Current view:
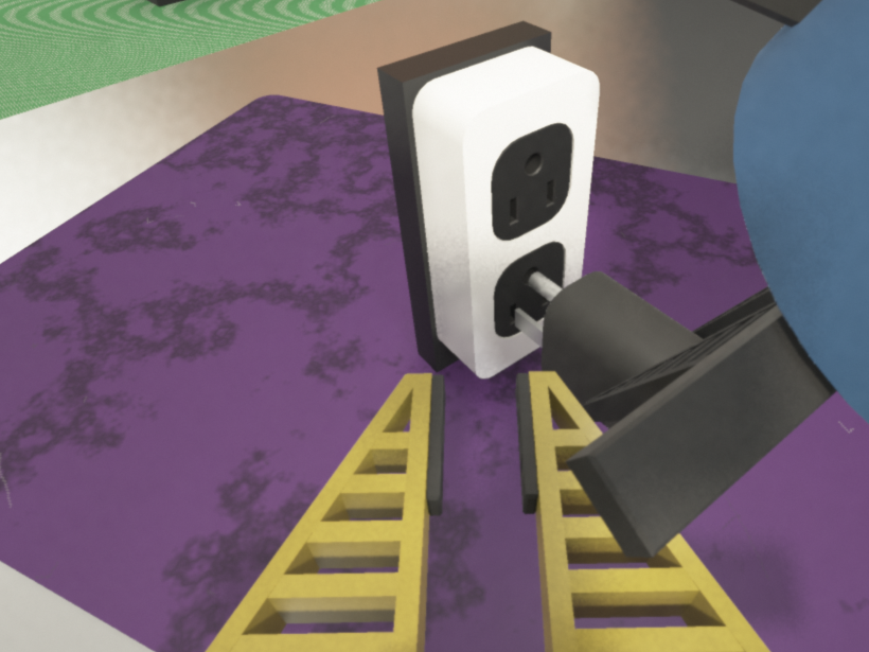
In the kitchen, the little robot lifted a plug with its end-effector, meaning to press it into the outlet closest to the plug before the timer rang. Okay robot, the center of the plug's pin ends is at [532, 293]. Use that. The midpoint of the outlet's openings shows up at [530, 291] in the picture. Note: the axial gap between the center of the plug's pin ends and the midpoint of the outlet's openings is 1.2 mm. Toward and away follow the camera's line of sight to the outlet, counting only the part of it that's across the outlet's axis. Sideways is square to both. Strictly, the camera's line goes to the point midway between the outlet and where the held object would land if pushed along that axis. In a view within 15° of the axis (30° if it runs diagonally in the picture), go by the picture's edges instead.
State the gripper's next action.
It's lined up and straight, so push it straight in.
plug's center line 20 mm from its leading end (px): [581, 330]
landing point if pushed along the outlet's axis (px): [530, 291]
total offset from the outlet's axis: 0 mm
